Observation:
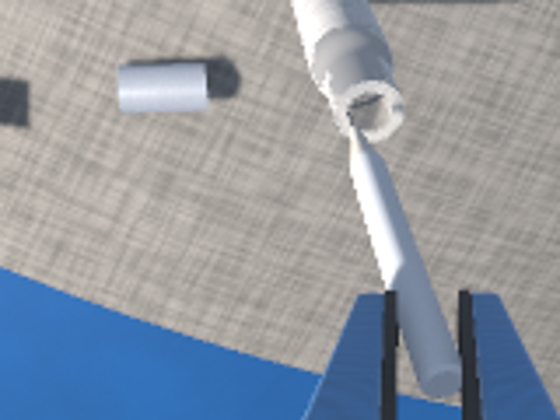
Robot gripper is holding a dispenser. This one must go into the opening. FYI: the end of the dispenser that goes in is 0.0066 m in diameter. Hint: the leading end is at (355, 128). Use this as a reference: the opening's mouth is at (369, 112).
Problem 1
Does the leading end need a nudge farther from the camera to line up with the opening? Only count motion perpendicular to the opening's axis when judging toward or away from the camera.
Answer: yes

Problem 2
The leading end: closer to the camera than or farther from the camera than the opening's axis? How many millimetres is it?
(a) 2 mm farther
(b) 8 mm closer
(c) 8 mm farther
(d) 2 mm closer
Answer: d

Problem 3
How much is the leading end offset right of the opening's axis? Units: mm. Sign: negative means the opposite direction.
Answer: -4
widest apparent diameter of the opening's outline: 45 px
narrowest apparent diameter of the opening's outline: 38 px
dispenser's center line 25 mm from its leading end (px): (372, 180)
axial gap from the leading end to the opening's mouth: 10 mm
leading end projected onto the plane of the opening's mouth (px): (349, 109)
